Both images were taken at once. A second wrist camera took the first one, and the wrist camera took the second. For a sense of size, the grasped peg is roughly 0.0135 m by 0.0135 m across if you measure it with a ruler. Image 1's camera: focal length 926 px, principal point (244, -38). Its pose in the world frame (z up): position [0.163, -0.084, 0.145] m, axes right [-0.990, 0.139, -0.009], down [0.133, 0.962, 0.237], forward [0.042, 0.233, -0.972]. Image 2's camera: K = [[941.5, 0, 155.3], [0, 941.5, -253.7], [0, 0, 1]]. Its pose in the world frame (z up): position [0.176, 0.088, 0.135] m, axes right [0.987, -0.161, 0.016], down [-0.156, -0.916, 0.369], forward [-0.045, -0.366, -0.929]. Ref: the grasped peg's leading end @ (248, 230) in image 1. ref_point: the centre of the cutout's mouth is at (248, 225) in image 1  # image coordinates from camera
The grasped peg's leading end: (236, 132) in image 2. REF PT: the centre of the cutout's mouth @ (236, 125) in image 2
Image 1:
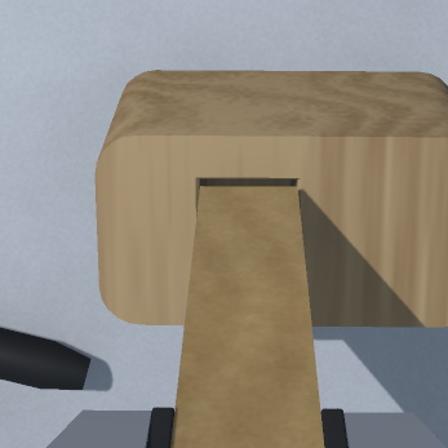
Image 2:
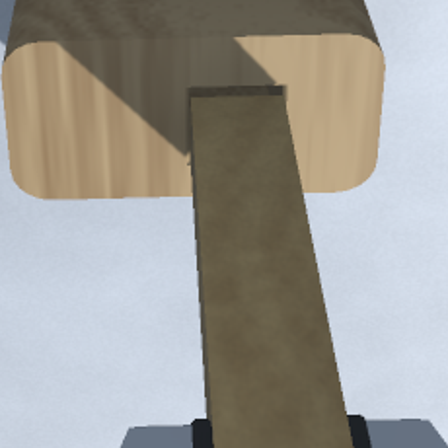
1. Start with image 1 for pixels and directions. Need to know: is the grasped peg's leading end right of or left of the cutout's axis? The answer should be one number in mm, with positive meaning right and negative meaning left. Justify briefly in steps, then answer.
Tip at (248, 230), cutout at (248, 225)
Gap along the axis ≈ 1.4 mm
Pushed straight in, it lands at (248, 225)
Its miss has a component of 0.4 px right
Scale that way ≈ 7.05 px/mm
Offset = 0.4 / 7.05 = 0.1 mm
Final answer: 0.1
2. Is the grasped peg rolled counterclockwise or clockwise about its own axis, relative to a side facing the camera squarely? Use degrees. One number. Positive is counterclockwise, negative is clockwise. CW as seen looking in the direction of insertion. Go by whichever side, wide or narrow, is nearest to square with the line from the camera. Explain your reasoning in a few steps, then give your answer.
Across its tip, its midline runs from (200, 230) to (296, 230)
Square to the camera, that would run from (200, 230) to (296, 230)
So it's rolled about 0°
Final answer: 0
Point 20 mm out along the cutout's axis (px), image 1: (247, 310)
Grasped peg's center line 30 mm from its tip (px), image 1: (247, 373)
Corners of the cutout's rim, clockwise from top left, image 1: (199, 180), (297, 181), (296, 269), (200, 268)
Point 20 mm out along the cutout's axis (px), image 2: (250, 240)
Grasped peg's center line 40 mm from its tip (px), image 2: (271, 411)
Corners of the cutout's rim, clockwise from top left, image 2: (189, 89), (283, 87), (281, 160), (189, 162)
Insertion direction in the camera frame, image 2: [-0.02, -0.37, 0.93]
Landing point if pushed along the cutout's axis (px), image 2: (235, 125)
